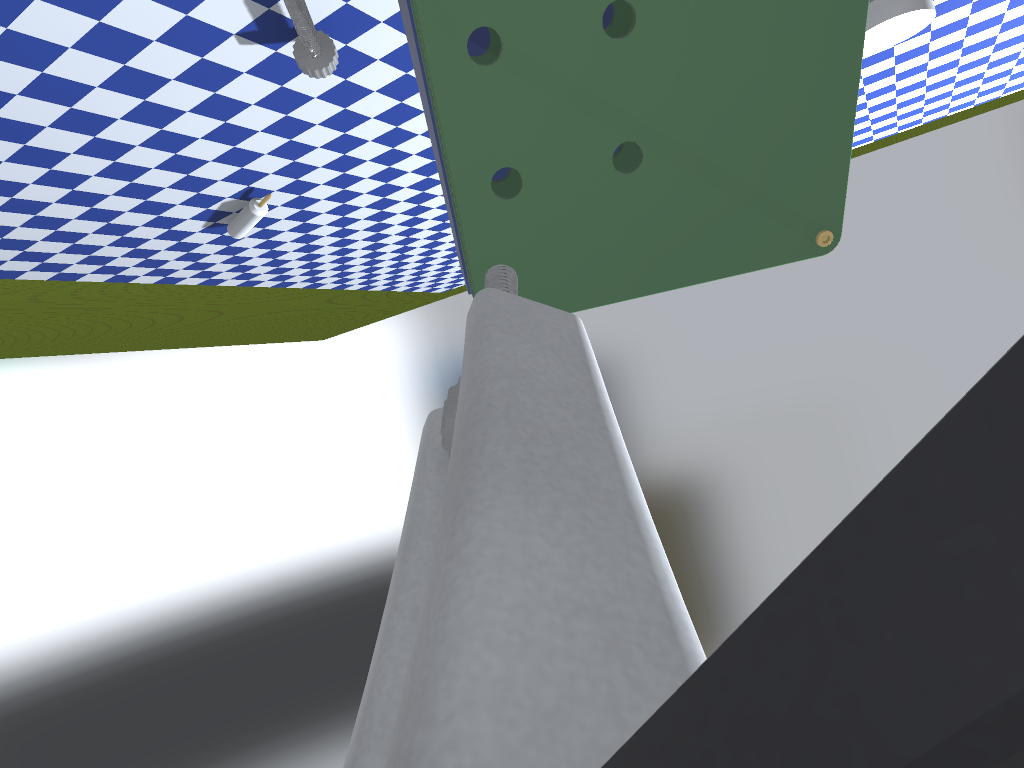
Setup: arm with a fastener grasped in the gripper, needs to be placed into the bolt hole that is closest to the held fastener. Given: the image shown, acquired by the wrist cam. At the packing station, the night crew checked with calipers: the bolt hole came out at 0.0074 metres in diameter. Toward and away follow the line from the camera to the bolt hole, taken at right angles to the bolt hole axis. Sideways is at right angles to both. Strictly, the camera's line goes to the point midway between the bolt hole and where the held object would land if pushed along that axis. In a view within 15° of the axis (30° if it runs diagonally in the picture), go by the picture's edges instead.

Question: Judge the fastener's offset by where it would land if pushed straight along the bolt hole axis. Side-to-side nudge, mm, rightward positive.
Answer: 9.6 mm
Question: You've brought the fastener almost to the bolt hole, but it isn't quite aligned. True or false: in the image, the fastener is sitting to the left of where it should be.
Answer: True
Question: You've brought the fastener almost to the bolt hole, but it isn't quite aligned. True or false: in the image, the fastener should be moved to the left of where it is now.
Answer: False
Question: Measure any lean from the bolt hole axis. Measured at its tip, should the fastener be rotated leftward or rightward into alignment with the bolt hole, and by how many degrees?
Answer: Leftward, 11°
